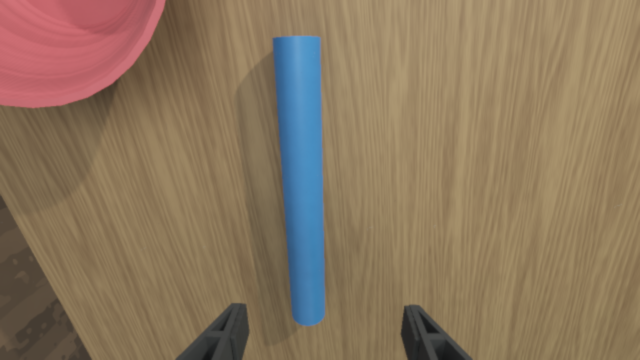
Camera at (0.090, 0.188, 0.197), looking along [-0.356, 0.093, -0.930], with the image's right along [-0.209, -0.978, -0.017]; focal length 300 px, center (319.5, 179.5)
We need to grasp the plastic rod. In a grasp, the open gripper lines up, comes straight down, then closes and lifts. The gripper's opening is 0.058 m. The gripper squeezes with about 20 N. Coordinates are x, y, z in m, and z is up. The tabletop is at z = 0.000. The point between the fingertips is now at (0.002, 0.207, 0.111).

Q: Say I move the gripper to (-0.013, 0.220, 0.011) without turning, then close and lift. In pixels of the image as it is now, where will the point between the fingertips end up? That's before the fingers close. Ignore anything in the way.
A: (310, 224)

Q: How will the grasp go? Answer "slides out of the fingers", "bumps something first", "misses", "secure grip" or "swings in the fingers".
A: secure grip
